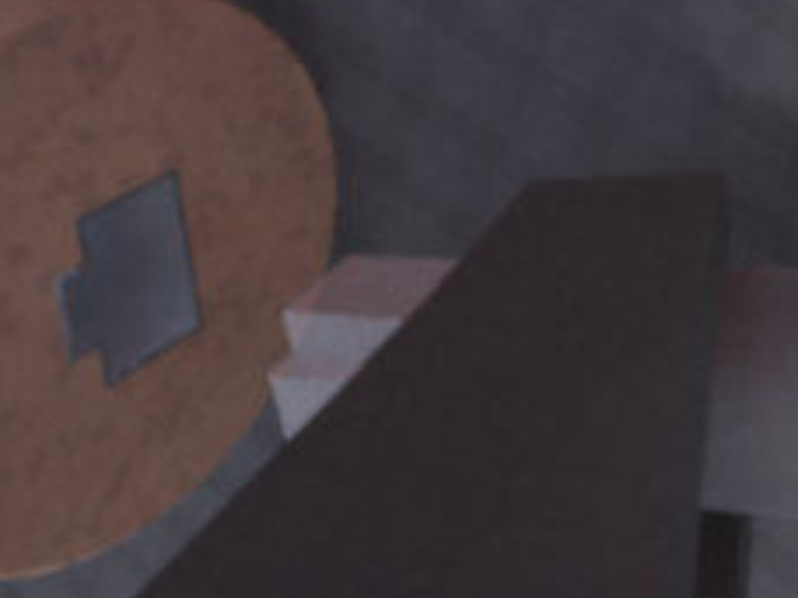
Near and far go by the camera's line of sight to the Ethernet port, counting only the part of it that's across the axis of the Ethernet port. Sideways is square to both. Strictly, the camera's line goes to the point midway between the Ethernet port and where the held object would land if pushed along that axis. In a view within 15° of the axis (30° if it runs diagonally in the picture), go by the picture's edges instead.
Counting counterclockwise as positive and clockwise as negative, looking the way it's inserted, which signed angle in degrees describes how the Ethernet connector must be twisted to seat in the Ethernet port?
-4.4°

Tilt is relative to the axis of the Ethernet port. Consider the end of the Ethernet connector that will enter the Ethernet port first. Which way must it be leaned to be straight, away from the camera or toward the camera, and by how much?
Away from the camera, 1.8°

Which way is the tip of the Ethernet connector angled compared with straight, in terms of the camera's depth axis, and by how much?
Toward the camera, 1.8°

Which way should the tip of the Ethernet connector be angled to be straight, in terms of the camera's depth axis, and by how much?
Away from the camera, 1.8°

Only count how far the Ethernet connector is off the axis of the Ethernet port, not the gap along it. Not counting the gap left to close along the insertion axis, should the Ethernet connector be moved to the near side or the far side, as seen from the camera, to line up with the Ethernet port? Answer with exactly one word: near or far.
near

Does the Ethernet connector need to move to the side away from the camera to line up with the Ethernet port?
No

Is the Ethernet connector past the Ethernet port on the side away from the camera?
Yes

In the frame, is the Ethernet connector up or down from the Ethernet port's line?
It's down from the line in the frame.

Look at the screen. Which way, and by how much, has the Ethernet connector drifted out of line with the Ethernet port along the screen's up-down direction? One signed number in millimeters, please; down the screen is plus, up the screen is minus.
+3.3 mm

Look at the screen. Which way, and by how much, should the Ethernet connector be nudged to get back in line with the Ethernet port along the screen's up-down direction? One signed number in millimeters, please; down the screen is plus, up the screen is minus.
-3.3 mm

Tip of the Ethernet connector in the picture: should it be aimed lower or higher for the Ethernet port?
higher

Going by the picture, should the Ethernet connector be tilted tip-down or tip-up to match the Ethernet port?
tip-up
